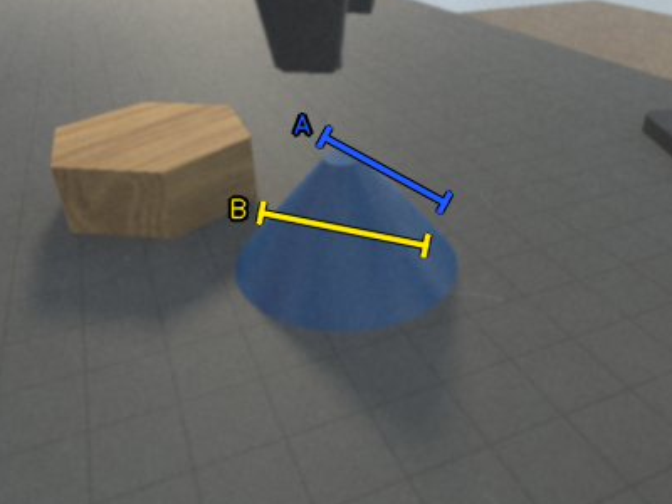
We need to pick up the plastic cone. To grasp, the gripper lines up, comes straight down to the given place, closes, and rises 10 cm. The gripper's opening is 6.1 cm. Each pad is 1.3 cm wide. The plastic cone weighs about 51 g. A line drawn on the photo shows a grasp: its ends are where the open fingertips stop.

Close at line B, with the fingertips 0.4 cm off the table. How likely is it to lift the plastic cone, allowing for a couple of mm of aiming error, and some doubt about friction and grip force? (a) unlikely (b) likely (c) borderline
a
